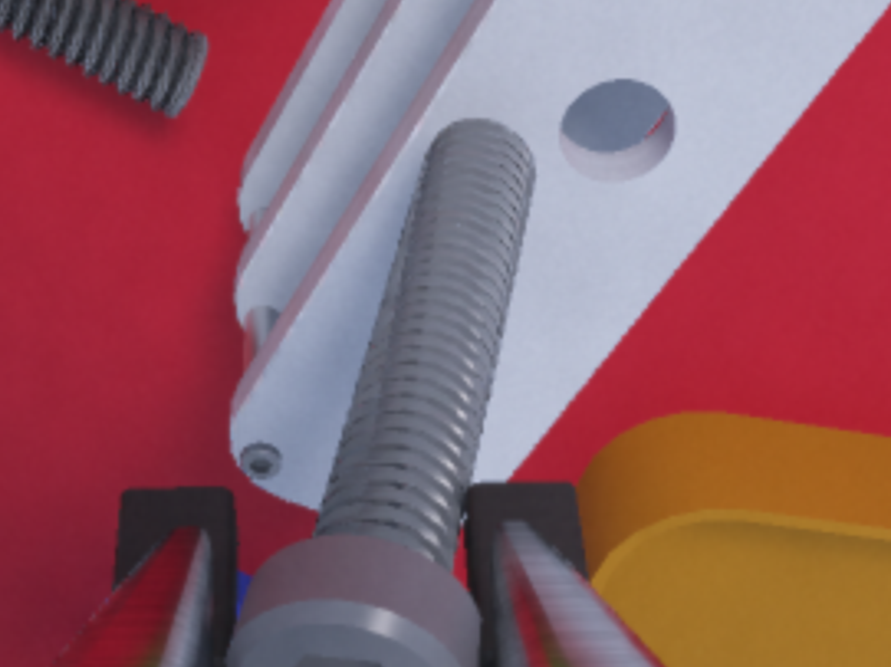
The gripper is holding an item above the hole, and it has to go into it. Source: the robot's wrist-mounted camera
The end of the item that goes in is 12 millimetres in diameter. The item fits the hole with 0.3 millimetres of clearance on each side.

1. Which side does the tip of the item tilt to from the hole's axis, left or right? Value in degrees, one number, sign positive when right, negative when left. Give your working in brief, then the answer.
Tip at (480, 167)
50 mm back along its center line: (404, 466)
If it were straight, that would be at (519, 504)
The difference has a component of 103.7 px left
At about 11.63 px/mm, that's 103.7 / 11.63 = 8.9 mm
Its rear end leans asin(8.9 / 50) = 10° that way, so its tip points right
So: +10
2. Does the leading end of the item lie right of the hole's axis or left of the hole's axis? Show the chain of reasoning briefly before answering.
Tip at (480, 167), hole at (617, 132)
Gap along the axis ≈ 4.0 mm
Pushed straight in, it lands at (478, 145)
Its miss has a component of 139.5 px left
Scale that way ≈ 9.44 px/mm
Offset = 139.5 / 9.44 = 14.8 mm
So: Left
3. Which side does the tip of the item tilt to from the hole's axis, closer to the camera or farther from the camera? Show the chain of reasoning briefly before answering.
Tip at (480, 167)
50 mm back along its center line: (404, 466)
If it were straight, that would be at (519, 504)
The difference has a component of 47.4 px closer to the camera
At about 8.46 px/mm, that's 47.4 / 8.46 = 5.6 mm
Its rear end leans asin(5.6 / 50) = 6° that way, so its tip points farther from the camera
So: Farther
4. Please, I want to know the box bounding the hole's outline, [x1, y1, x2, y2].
[559, 79, 675, 182]
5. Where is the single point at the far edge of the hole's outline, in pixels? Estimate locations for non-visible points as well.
(623, 181)
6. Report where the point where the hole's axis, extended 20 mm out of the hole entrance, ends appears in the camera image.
(640, 247)
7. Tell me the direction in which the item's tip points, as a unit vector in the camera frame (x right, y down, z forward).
[0.12, -0.72, 0.69]
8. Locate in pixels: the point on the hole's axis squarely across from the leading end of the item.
(621, 153)
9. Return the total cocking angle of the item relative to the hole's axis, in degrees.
12°
